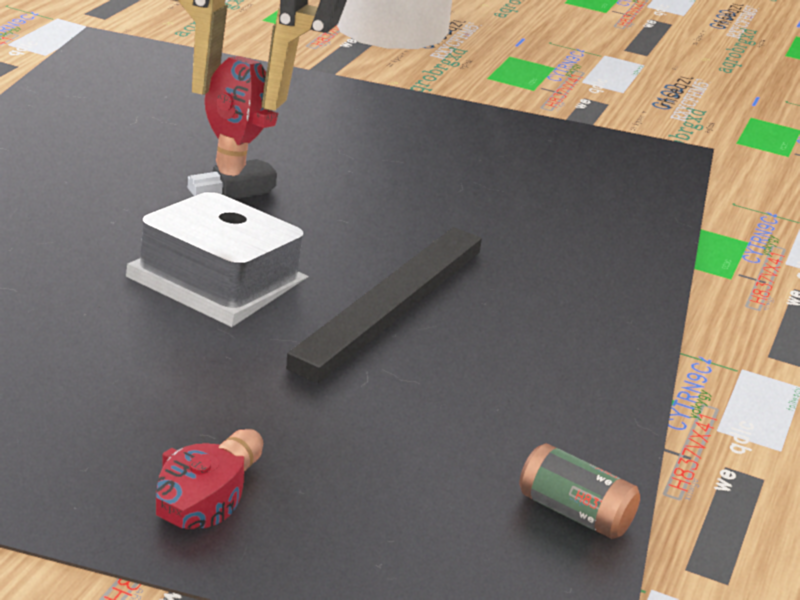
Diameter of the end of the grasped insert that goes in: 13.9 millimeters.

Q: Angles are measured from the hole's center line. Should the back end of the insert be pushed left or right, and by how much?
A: Left, 2°

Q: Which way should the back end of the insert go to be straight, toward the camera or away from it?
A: Toward the camera, by 6°.

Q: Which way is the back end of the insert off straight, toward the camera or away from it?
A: Away from the camera, by 6°.

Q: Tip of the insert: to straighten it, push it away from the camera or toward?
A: Away

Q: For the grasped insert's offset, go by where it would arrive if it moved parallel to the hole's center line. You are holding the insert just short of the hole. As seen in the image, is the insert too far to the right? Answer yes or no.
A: No

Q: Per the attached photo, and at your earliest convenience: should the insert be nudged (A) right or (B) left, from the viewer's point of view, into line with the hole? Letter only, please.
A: A

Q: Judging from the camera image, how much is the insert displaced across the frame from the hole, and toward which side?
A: 4.0 mm toward the left
